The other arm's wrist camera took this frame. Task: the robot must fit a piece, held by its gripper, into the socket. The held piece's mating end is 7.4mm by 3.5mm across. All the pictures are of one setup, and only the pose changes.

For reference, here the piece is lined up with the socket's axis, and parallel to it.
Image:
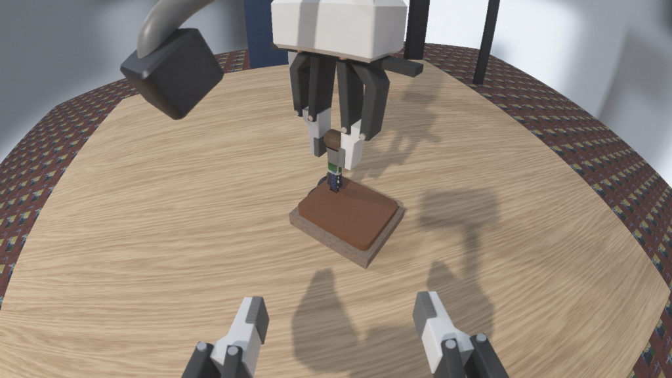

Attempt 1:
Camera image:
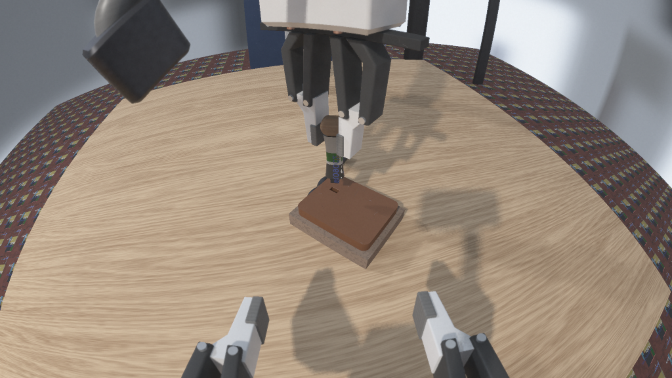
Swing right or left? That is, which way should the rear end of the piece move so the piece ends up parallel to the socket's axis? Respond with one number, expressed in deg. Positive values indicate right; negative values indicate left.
2
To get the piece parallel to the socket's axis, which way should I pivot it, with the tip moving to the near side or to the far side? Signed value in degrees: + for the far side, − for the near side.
1
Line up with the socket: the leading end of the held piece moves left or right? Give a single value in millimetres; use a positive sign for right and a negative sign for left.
0
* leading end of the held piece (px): (335, 181)

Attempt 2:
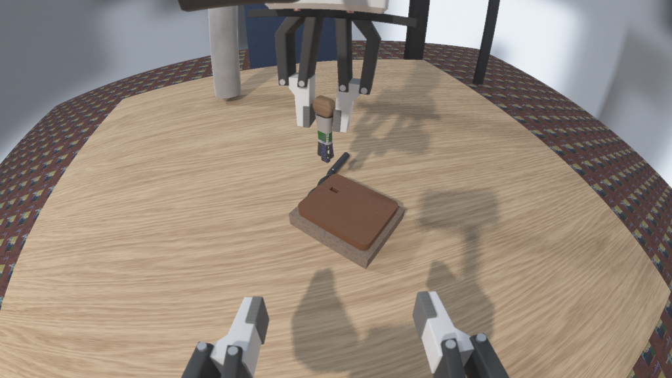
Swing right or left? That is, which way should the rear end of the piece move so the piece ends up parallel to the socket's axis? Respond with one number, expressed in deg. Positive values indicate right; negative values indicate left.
1
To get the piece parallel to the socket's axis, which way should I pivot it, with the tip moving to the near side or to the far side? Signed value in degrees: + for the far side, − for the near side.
-1
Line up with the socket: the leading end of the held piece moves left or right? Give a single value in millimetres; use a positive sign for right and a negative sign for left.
8
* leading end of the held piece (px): (325, 160)

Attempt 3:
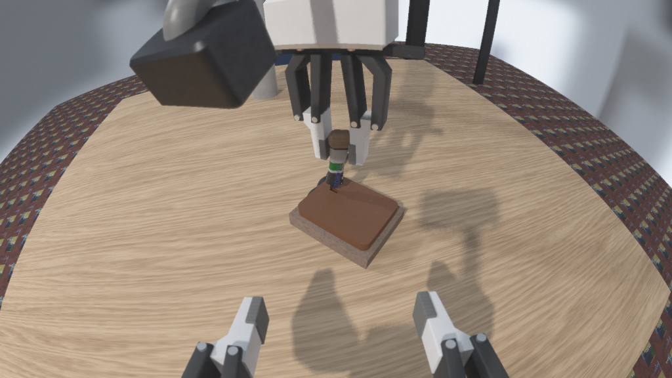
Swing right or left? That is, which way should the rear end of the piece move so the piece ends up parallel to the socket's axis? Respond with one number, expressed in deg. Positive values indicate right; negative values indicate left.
-5
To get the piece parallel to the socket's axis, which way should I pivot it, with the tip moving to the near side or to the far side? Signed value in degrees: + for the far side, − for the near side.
-4
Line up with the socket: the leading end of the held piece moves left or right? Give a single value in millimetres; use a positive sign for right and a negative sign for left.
1
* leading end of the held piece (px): (333, 186)

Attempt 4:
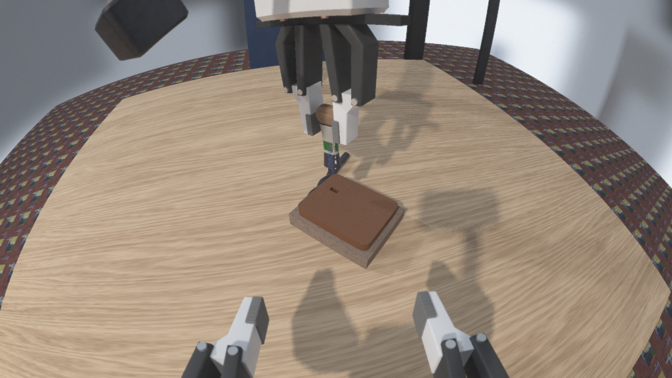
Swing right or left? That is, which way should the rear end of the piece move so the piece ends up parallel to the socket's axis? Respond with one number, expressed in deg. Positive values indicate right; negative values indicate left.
4
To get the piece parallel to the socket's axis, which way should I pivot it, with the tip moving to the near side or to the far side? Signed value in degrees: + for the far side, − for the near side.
3
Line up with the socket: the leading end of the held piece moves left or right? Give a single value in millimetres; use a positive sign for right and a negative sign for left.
1
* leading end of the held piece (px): (333, 172)

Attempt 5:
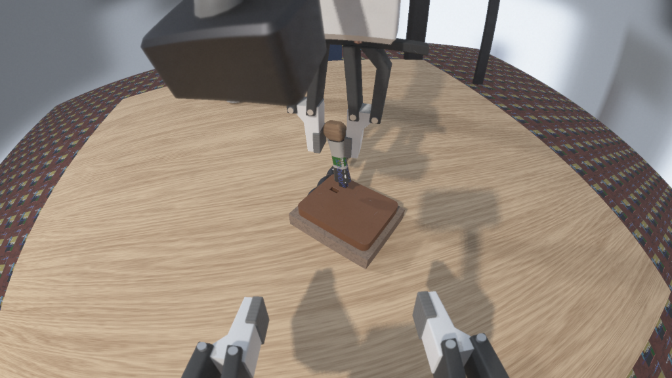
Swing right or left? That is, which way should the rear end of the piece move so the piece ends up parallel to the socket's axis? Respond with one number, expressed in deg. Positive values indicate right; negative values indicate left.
9
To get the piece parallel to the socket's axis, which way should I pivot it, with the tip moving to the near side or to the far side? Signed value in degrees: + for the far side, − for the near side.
6
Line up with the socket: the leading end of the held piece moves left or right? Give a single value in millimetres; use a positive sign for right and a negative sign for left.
-8
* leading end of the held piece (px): (343, 186)

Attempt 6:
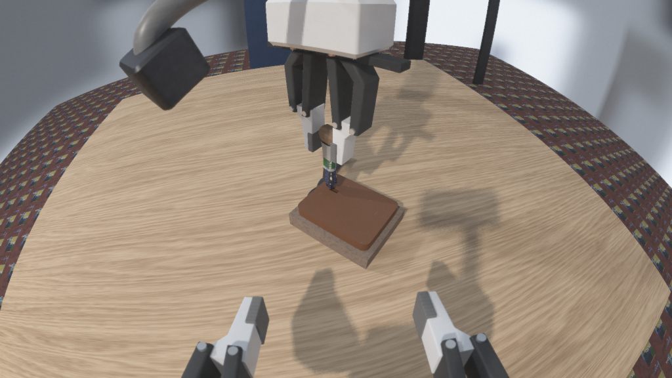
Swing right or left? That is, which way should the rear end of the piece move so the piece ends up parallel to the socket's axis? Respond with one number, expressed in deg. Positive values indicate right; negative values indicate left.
1
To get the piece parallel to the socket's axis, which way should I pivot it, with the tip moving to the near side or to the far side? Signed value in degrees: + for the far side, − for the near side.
5
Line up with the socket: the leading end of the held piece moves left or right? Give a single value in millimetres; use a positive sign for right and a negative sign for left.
4
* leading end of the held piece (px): (329, 186)

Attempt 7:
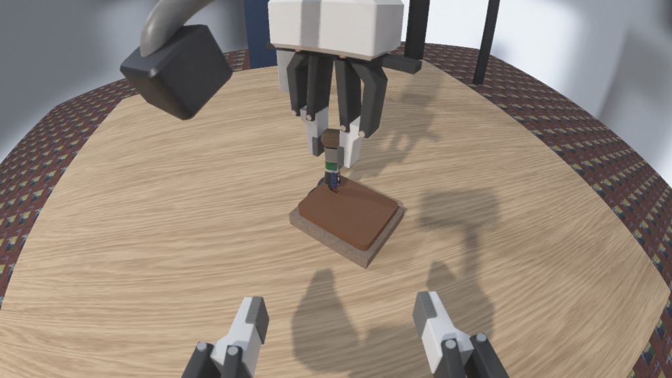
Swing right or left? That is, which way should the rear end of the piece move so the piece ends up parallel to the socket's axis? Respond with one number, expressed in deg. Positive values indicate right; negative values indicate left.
-1
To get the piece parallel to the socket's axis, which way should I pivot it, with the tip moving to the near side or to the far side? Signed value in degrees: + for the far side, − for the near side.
-1
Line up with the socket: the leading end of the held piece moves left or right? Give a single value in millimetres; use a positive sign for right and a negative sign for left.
2
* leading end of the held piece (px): (332, 187)
